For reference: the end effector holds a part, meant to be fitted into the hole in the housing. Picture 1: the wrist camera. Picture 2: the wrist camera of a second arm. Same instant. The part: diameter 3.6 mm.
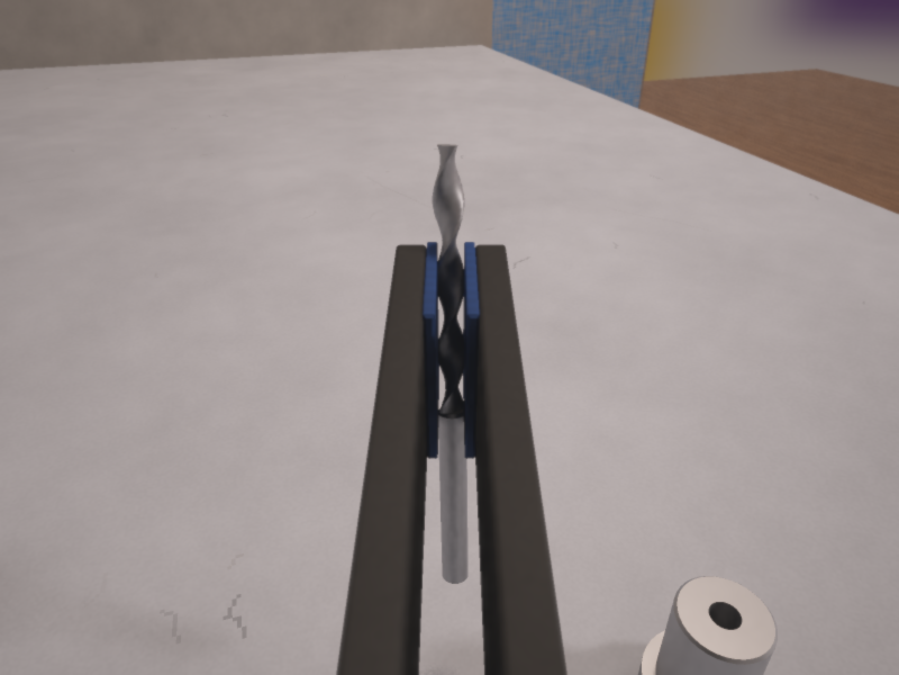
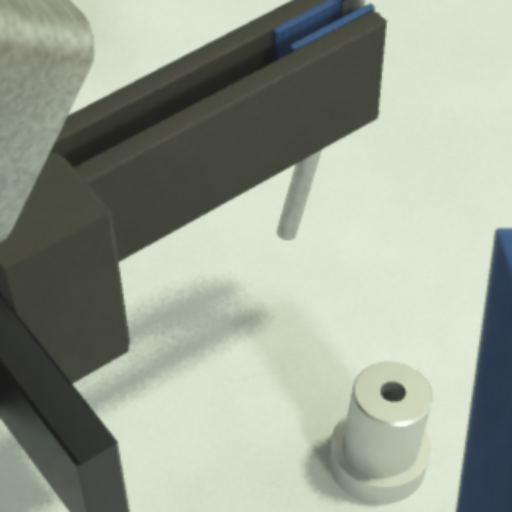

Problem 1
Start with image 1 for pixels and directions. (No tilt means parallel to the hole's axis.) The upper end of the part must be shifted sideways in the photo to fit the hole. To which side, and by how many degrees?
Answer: Right, 4°

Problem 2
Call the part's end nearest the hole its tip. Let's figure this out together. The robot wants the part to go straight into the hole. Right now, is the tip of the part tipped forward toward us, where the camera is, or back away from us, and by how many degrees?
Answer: Forward toward us, 11 degrees.

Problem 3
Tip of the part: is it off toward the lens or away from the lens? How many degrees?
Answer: Toward the lens, 11°

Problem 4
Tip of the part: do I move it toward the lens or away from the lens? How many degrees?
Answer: Away from the lens, 11°

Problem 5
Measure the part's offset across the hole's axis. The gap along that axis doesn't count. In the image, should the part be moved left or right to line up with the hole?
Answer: Right

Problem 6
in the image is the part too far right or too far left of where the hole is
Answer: too far left

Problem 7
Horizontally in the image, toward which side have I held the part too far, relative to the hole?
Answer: The left.
